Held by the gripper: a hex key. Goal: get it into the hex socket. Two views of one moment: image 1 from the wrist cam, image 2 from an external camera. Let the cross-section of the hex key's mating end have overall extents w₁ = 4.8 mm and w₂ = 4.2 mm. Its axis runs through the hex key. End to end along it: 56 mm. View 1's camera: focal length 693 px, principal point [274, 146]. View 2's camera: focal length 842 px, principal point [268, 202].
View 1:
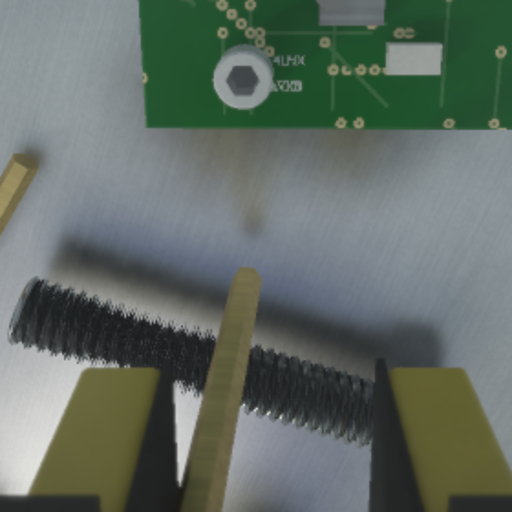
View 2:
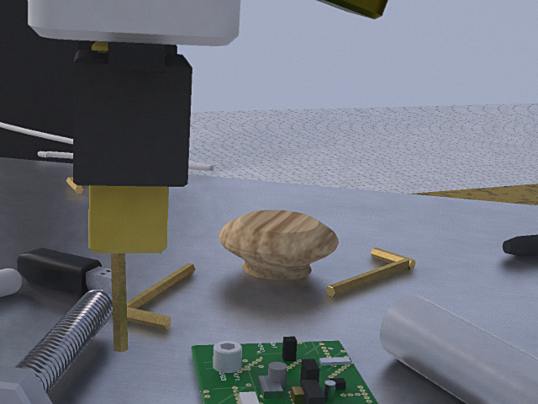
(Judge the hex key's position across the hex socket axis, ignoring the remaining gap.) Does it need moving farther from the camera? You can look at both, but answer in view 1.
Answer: No.
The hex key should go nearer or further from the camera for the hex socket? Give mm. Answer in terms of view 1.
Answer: Nearer, 32 mm.
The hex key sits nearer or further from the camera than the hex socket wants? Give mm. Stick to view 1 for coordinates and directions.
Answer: Further, 32 mm.
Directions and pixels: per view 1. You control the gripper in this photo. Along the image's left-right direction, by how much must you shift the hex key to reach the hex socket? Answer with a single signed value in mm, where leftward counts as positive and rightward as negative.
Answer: +6 mm
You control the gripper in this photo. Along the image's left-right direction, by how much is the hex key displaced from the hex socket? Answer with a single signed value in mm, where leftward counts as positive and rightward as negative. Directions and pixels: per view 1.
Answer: -6 mm
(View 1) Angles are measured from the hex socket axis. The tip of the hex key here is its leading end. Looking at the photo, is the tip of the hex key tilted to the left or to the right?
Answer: To the right.
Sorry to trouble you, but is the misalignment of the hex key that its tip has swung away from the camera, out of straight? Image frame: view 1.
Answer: No
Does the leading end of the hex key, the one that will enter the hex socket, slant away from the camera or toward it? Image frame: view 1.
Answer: toward
